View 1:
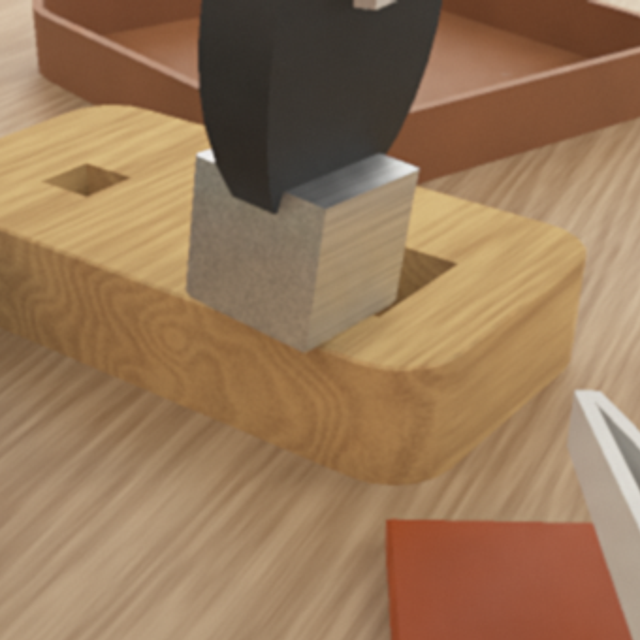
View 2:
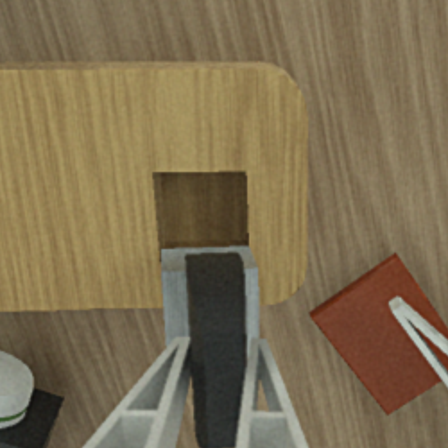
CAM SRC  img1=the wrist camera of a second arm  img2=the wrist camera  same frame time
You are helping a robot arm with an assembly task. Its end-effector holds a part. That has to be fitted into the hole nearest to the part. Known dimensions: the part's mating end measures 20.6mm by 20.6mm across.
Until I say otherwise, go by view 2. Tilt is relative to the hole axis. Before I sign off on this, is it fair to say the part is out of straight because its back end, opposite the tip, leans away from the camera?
No
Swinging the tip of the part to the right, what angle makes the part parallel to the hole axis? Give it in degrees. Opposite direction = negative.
5
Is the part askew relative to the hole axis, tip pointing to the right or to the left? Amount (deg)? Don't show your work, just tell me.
left, 5 degrees
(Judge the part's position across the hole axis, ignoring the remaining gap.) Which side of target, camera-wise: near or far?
Far.
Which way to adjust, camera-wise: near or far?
Near.
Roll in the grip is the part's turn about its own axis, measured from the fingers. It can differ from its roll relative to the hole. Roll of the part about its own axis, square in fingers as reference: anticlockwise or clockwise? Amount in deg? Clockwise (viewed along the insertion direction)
0 degrees
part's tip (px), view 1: (291, 301)
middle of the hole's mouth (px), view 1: (358, 269)
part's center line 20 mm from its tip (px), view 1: (308, 164)
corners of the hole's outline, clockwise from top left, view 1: (256, 274), (341, 226), (459, 263), (378, 317)
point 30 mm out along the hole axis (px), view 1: (367, 65)
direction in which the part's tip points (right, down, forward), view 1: [-0.12, 0.82, 0.56]
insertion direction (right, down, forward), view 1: [-0.01, 0.83, 0.56]
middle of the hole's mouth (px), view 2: (202, 218)
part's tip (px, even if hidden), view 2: (207, 288)
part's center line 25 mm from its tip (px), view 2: (213, 322)
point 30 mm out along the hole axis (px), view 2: (195, 258)
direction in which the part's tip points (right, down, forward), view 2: [-0.17, -0.40, 0.90]
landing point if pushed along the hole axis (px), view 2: (207, 285)
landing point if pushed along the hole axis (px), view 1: (291, 312)
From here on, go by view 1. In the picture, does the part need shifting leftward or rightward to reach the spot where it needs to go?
It needs shifting rightward.
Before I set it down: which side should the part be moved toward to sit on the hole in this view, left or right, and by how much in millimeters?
Right, 9.5 millimeters
